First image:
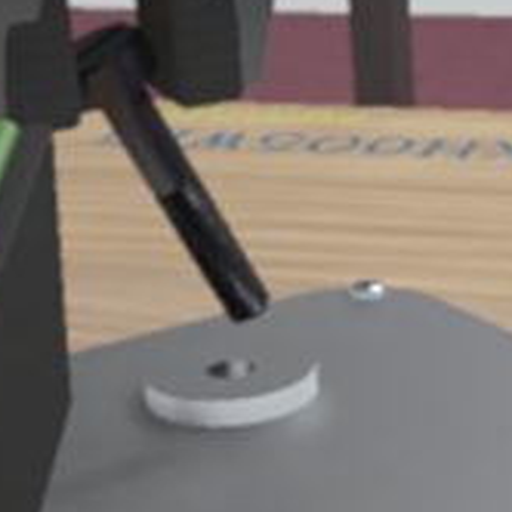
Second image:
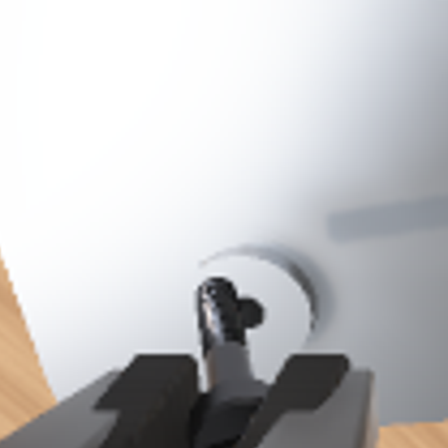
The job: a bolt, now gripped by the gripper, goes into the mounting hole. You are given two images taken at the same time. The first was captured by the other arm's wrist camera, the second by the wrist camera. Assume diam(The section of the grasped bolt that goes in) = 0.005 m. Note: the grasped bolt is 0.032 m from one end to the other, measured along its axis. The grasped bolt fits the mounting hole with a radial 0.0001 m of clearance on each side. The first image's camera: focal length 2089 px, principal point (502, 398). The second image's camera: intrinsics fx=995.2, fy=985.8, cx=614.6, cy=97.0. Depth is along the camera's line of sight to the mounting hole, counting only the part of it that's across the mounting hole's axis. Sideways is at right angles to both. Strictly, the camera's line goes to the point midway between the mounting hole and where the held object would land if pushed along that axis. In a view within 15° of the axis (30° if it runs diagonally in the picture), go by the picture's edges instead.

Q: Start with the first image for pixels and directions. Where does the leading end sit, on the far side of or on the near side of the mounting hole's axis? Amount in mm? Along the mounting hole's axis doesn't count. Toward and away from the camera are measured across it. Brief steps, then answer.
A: The first image: leading end at (251, 309), mounting hole at (230, 369)
The second image: leading end at (215, 293), mounting hole at (246, 312)
Let g be the gap along the axis, d the offset away from the first image's camera, and s the offset to the right in the first image
s ≈ 2.7 mm
In the first image it looks 5.8 mm out along the axis: 0.93 g + 0.36 d = 5.8
In the second image it looks -0.3 mm out along the axis: 0.61 g + 0.77 d + 0.18 s = -0.3
Solving: g = 9.6 mm, d = -8.6 mm
Answer: 8.6 mm to the near side
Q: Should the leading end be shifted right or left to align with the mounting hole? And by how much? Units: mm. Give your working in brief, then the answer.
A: Leading end at (251, 309), mounting hole at (230, 369)
Gap along the axis ≈ 9.5 mm
Pushed straight in, it lands at (259, 396)
Its miss has a component of 26.3 px right
Scale that way ≈ 9.69 px/mm
Offset = 26.3 / 9.69 = 2.7 mm
Answer: 2.7 mm left
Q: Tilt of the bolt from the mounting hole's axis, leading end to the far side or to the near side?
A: far side
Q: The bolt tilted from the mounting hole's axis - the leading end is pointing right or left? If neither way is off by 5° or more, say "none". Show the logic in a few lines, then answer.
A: Leading end at (251, 309)
30 mm back along its center line: (100, 62)
If it were straight, that would be at (223, 12)
The difference has a component of 125.8 px left
At about 10.76 px/mm, that's 125.8 / 10.76 = 11.7 mm
Its back end leans asin(11.7 / 30) = 23° that way, so its leading end points right
Answer: right
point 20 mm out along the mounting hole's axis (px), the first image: (212, 187)
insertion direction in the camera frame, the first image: [0.04, 0.93, 0.38]
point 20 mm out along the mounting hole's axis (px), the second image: (188, 403)
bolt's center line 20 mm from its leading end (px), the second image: (230, 377)
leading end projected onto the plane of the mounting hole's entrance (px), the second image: (242, 256)
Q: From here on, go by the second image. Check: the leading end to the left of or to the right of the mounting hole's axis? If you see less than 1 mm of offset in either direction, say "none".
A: left
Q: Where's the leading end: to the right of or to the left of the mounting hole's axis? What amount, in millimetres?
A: 4.7 mm left
